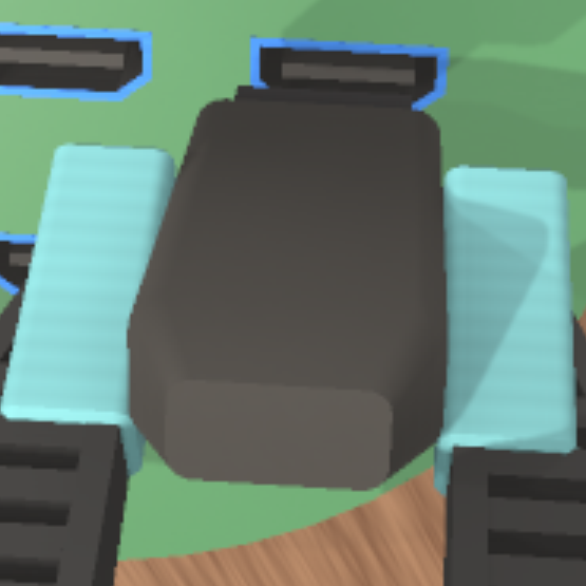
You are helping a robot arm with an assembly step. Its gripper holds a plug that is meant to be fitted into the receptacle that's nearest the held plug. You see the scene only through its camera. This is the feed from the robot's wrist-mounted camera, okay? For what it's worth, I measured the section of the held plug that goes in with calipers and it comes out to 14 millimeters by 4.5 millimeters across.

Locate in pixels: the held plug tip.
(323, 114)
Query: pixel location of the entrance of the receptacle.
(347, 78)
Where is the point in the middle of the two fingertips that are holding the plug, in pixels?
(309, 188)
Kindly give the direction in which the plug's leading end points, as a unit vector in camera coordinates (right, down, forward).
[0.05, -0.36, 0.93]
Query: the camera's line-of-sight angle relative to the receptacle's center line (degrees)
30
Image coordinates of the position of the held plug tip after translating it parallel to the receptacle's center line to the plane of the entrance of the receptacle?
(327, 83)
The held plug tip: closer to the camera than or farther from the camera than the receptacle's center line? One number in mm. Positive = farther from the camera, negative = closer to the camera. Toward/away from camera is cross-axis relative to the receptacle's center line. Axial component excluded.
0.7
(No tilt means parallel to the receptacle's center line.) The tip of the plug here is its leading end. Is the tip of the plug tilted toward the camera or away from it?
away
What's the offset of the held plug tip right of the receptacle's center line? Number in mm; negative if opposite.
-1.7
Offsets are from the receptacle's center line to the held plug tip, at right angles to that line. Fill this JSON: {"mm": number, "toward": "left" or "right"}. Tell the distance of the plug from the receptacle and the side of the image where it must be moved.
{"mm": 1.7, "toward": "right"}
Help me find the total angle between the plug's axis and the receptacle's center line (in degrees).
10
